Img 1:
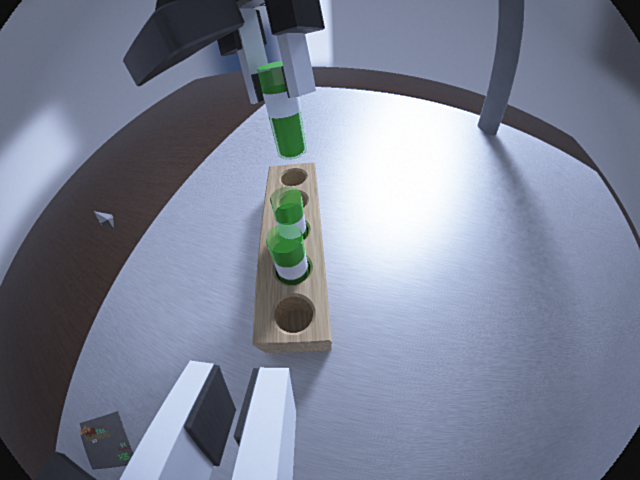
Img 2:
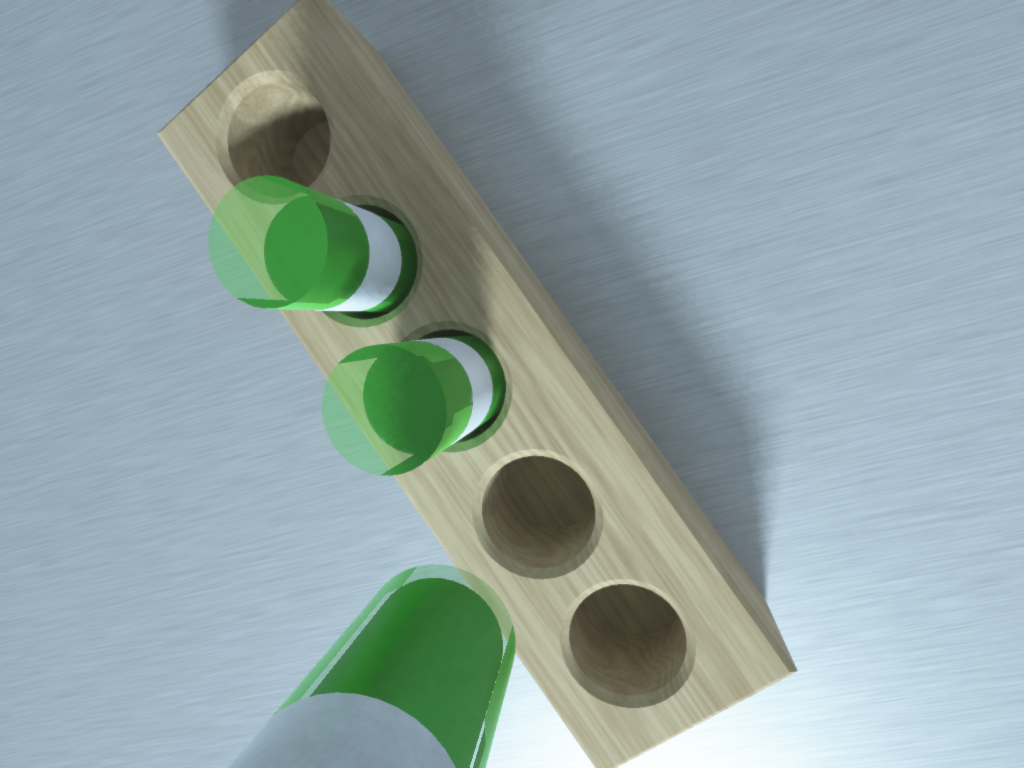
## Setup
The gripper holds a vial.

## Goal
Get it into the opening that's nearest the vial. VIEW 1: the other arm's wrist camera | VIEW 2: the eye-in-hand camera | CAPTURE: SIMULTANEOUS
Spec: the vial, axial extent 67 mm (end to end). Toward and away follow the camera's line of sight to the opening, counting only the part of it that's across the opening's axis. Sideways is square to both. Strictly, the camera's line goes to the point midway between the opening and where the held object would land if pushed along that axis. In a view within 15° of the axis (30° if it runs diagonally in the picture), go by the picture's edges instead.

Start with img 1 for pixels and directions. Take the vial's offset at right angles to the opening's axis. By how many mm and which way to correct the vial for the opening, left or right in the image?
5.8 mm left
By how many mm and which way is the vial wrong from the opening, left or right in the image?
5.8 mm right
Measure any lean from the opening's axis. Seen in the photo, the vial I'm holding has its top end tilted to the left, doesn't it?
Yes
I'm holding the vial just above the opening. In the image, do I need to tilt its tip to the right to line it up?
No
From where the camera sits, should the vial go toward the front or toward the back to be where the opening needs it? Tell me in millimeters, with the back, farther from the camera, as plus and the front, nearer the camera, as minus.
+2.2 mm
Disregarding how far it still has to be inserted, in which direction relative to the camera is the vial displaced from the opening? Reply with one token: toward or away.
toward
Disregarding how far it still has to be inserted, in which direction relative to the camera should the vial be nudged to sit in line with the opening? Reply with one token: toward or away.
away
